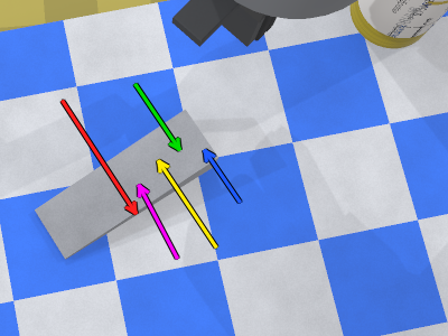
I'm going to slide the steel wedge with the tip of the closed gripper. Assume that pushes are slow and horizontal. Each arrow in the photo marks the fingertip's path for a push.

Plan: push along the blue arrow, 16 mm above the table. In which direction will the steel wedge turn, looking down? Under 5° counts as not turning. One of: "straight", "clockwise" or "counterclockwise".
counterclockwise
